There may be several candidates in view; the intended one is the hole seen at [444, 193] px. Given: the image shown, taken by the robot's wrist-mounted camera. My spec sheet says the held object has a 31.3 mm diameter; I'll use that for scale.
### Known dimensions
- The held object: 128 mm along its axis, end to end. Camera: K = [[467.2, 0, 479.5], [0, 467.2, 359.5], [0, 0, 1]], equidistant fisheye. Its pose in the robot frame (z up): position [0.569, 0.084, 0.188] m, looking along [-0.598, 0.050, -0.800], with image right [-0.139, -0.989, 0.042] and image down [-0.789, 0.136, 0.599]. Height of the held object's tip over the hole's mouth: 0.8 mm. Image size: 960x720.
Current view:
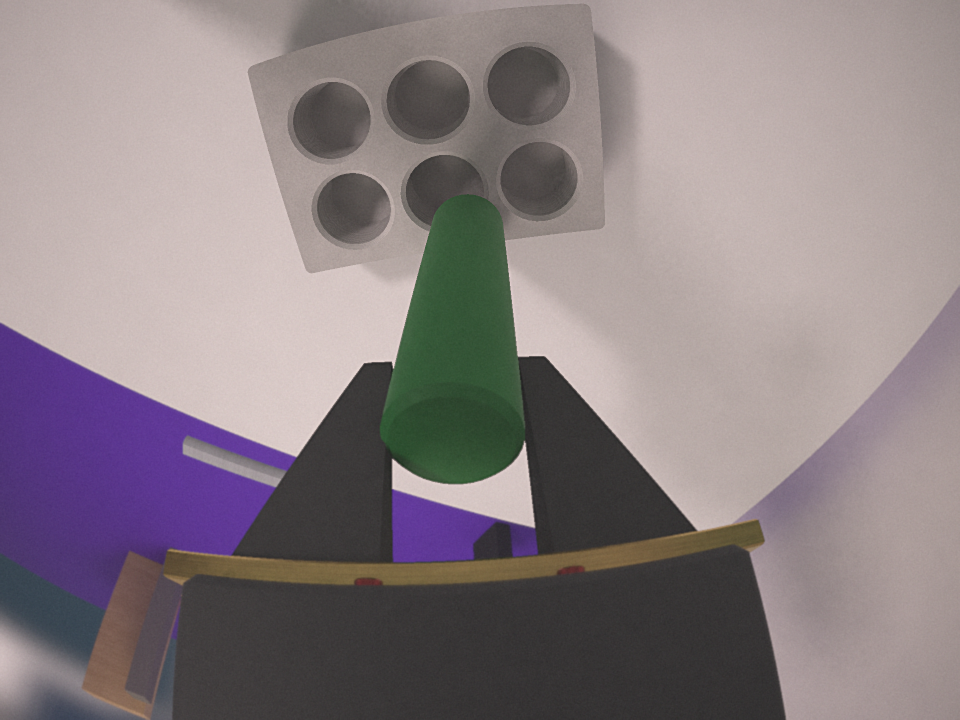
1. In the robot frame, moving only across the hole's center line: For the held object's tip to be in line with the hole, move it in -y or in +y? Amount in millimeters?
+y, 7.4 mm
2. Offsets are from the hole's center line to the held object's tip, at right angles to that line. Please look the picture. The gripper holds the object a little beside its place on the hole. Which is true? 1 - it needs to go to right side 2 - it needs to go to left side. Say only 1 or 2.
2
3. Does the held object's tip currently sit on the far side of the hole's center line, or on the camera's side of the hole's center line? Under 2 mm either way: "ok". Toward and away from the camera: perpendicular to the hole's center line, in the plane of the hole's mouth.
far side
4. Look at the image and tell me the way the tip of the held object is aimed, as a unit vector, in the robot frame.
[-0.01, -0.05, -1.00]
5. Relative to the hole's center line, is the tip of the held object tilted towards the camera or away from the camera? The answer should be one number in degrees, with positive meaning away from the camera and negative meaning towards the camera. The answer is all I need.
0
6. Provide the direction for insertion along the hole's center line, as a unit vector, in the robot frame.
[0.00, 0.00, -1.00]
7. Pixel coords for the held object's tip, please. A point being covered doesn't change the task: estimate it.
[467, 226]
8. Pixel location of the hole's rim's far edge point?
[444, 229]
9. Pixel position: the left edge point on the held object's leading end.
[436, 225]
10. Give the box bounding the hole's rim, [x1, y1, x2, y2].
[405, 155, 484, 229]
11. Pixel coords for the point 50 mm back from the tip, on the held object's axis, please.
[463, 276]
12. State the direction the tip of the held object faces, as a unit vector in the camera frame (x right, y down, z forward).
[0.00, -0.60, 0.80]
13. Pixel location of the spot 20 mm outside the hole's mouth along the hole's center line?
[443, 207]
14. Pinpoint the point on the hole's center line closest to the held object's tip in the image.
[444, 194]
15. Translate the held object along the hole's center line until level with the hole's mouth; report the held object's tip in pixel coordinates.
[467, 225]
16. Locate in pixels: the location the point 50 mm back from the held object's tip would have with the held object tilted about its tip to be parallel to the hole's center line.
[470, 276]
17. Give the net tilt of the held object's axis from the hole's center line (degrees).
3 degrees
